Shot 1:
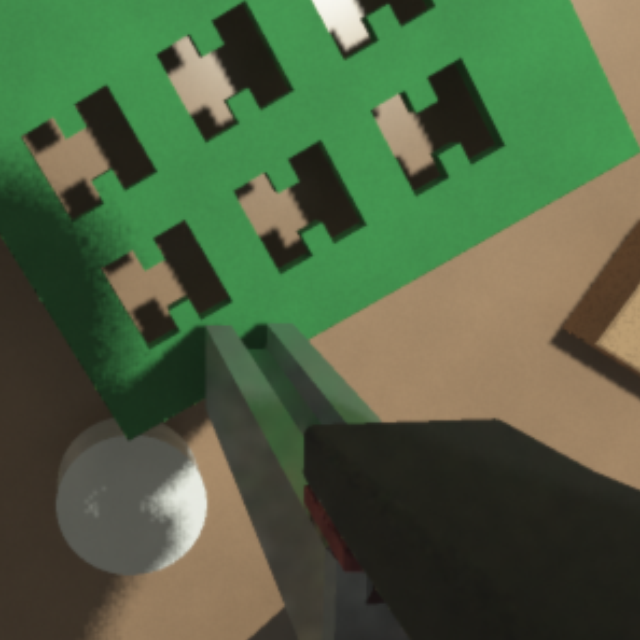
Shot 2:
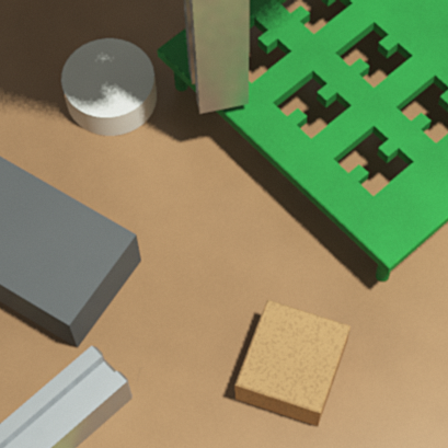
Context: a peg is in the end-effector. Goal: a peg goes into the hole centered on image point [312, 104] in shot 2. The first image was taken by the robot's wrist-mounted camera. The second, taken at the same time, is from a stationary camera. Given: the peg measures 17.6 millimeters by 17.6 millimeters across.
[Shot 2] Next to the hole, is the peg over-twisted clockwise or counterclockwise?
clockwise
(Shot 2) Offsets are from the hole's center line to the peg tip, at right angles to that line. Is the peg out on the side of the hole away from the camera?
Yes
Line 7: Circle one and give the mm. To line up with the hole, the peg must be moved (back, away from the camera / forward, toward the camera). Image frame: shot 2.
Forward, toward the camera, 2.6 mm
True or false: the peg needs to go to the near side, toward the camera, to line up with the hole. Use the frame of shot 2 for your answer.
True
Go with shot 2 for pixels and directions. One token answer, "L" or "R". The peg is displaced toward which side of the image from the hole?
L
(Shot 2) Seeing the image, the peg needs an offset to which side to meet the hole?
The right
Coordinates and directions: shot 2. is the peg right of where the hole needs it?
no
